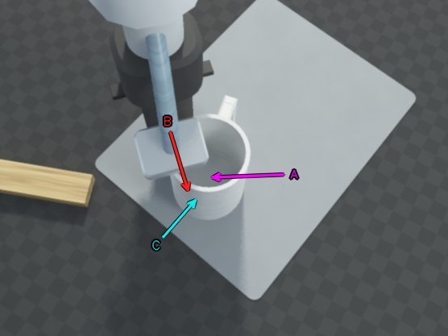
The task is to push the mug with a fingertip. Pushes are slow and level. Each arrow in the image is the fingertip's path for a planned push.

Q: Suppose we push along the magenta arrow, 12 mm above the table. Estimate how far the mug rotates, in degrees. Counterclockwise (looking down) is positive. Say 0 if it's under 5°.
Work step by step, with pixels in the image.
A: The push goes from (283, 174) to (213, 177).
In the image, it goes mostly left.
The center of mass is at (210, 166). Projected to the push's height, it's at (210, 176).
The push's line passes through the center of mass.
Pushing left, through the center of mass, slides it with almost no turn.
Answer: 0
